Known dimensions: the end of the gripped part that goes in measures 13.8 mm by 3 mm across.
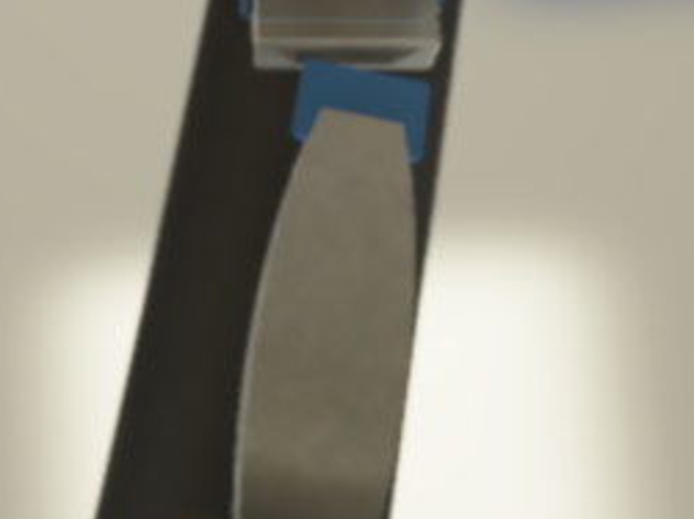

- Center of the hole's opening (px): [345, 56]
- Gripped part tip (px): [364, 74]
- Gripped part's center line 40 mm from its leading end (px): [306, 486]
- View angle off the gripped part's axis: 72.8 deg
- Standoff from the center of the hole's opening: 2.6 mm
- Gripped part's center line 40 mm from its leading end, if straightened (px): [392, 495]
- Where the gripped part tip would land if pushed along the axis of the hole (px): [363, 51]
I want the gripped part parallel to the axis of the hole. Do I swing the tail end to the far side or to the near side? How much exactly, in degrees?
Near side, 3.7 deg
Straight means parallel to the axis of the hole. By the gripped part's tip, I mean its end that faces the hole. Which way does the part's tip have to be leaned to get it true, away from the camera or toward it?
Away
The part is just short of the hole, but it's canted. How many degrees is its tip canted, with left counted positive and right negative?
-11.2°
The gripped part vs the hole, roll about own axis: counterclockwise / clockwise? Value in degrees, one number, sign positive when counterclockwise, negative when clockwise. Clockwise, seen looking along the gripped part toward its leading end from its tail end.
-3.4
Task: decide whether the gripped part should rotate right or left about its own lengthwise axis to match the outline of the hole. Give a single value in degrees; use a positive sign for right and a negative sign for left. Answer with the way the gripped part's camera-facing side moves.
-3.4
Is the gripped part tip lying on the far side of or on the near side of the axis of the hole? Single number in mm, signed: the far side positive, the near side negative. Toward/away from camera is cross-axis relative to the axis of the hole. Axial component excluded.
-1.1
